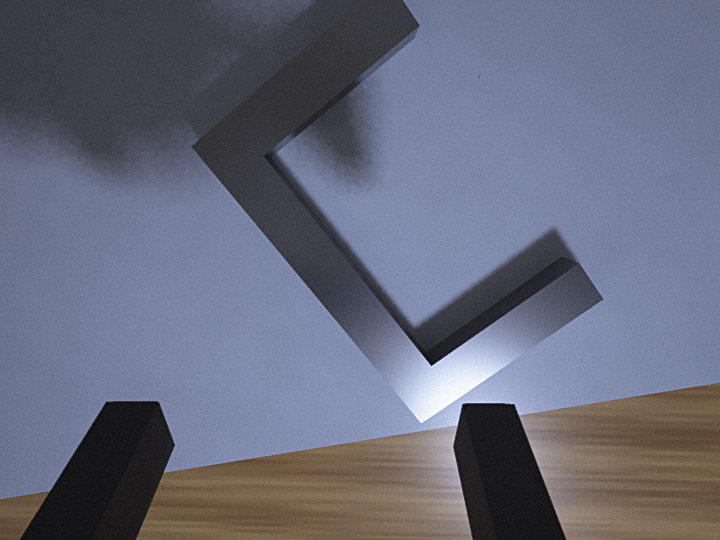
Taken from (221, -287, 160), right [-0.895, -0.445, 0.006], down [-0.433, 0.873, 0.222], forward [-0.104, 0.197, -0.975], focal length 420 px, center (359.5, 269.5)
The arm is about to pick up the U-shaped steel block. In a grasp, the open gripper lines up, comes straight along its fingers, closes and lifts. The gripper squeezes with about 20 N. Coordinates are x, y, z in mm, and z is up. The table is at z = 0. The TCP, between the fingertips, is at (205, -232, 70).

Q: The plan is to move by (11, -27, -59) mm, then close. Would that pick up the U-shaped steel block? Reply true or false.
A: false
